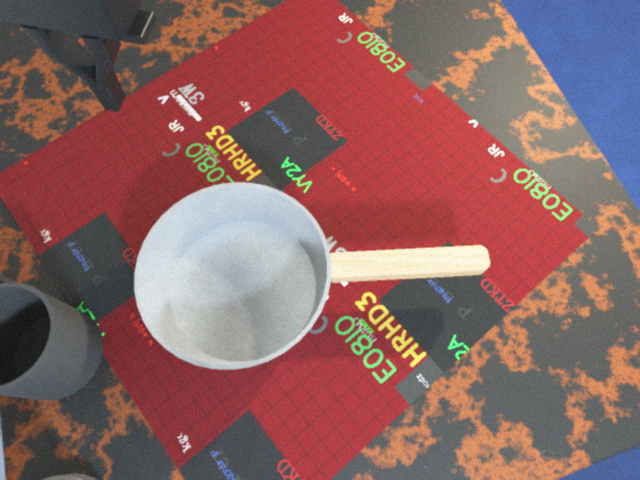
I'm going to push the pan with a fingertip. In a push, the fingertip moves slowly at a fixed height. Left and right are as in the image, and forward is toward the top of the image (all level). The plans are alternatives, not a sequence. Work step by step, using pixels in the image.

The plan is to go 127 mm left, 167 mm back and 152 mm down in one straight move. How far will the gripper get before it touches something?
Path of the gripper's tip: (115, 102) to (3, 384)
Height above the table: 174 mm to 22 mm
After 153 mm, a finger hits the mug at (34, 287).
Answer: About 153 mm

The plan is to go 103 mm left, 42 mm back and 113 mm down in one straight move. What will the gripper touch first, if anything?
Path of the gripper's tip: (115, 102) to (40, 228)
Height above the table: 174 mm to 61 mm
Nothing is in the way.
Answer: Nothing

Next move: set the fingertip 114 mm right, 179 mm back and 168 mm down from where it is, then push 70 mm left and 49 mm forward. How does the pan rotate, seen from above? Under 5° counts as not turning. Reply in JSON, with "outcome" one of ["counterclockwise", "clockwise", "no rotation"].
Center of mass: (249, 281)
Path: (293, 401) to (216, 343)
Looking along the push, its line passes 60 mm left of the center of mass.
Pushing on the left turns it clockwise.
Answer: {"outcome": "clockwise"}

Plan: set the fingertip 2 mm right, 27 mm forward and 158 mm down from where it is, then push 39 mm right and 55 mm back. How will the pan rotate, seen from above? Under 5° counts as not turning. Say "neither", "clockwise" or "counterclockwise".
Center of mass: (249, 281)
Path: (184, 182) to (218, 233)
Looking along the push, its line passes 2 mm left of the center of mass.
That leaves almost no lever to turn it.
Answer: neither
